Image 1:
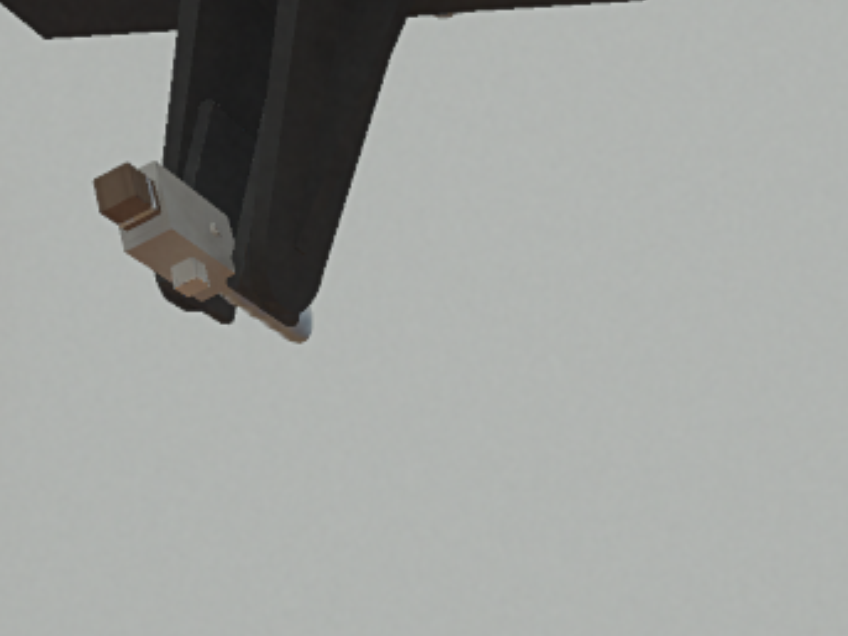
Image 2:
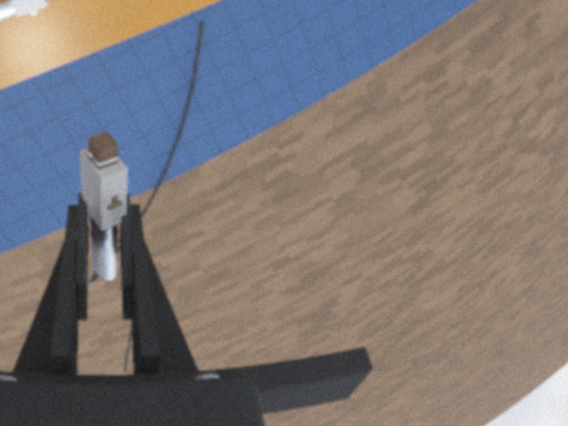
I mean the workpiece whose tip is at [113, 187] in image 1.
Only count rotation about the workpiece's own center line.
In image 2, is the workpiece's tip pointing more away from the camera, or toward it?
Toward
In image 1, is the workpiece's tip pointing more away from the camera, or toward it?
Toward
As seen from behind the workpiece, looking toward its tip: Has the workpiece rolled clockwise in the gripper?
Yes
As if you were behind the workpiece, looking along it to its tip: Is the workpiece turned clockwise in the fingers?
Yes
